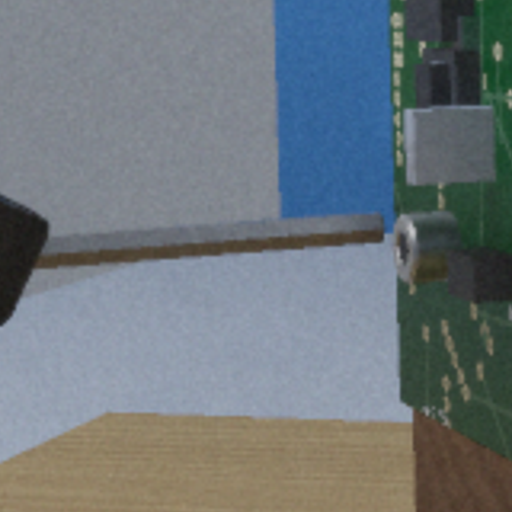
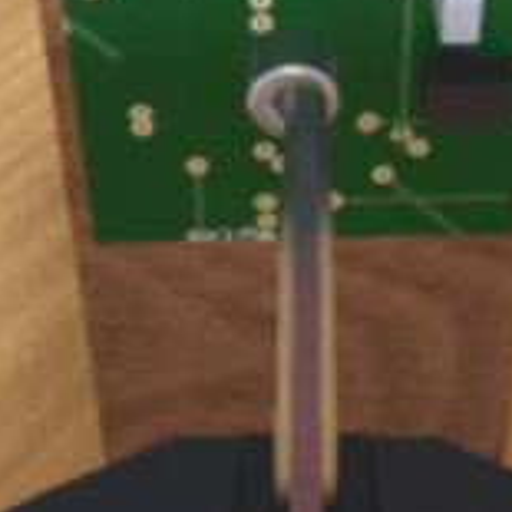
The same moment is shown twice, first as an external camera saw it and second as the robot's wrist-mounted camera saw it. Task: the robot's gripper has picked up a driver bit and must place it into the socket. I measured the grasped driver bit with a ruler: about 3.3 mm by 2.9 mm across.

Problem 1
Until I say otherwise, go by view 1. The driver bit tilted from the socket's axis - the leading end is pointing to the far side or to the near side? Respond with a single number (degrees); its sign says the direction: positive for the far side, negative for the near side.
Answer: -2
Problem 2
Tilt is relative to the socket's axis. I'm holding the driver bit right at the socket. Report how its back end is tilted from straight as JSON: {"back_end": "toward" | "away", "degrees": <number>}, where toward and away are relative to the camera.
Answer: {"back_end": "away", "degrees": 2}
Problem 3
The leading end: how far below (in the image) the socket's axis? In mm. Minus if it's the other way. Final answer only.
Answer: -2.3
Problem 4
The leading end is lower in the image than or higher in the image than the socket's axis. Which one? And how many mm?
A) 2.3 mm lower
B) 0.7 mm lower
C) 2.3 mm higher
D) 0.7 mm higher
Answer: C
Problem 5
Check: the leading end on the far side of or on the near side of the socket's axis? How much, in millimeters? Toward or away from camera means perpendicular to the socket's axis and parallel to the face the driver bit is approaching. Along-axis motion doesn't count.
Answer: 1.2 mm to the near side
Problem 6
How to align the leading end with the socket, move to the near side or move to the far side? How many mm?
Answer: 1.2 mm to the far side
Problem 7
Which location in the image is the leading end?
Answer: (381, 226)
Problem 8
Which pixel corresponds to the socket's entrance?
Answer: (402, 249)
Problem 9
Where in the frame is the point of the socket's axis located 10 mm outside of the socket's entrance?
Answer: (304, 256)
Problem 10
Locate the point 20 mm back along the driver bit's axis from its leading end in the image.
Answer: (178, 242)
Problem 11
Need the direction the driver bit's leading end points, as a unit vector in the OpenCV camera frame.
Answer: [0.96, -0.04, 0.28]
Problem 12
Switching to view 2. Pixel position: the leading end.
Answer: (306, 99)
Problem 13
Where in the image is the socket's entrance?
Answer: (293, 106)
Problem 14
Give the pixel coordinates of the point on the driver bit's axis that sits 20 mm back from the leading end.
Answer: (306, 301)
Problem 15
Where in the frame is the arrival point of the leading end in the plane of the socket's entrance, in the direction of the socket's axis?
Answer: (304, 79)
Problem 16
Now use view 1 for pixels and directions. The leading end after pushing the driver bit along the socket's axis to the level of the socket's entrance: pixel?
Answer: (404, 225)
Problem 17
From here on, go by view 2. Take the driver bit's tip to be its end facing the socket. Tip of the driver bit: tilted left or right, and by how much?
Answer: Right by 2°
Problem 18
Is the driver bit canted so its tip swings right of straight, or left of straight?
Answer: Right
